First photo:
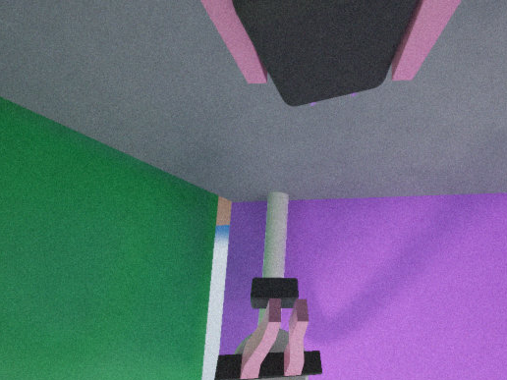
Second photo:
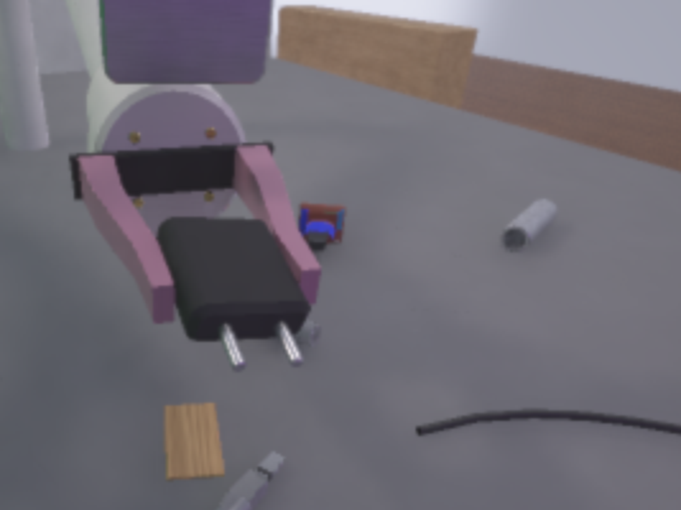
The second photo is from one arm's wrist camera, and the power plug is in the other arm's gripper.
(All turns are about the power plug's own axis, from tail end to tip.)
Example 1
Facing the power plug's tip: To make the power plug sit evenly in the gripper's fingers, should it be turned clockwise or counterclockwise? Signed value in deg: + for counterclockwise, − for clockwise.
10
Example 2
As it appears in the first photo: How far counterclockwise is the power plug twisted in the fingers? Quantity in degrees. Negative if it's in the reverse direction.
10
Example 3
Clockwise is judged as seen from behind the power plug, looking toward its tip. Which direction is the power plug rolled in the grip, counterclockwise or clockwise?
Counterclockwise
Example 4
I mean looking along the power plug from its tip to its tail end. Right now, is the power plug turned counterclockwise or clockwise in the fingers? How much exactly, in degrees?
Clockwise, 10°
